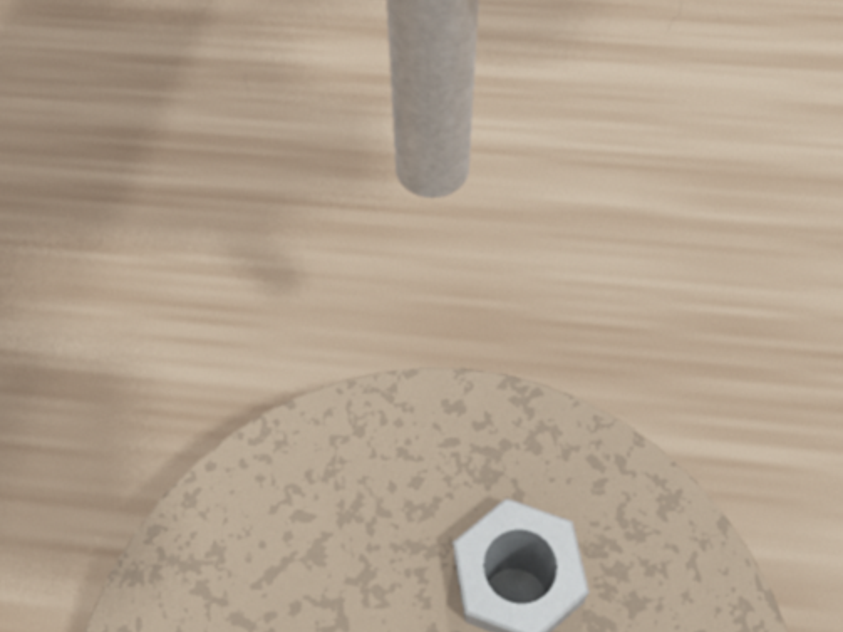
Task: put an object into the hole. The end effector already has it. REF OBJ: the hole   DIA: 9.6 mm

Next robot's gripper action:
Swing the object's back end 2° to the left, pivoting on its bottom. Move the object 10.8 mm to the right and 35.9 mm nearer to the camera. Then push it straight in.
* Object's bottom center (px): [432, 167]
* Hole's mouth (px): [520, 565]
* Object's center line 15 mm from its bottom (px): [432, 77]
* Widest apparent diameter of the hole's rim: 76 px
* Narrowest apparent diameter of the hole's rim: 73 px
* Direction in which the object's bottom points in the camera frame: [0.00, 0.49, 0.87]
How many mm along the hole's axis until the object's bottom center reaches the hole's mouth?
Hard to tell when looking along the axis: roughly 31 to 45 mm. A look from the side would help.
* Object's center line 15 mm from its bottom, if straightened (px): [426, 77]
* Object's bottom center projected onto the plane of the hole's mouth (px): [442, 317]
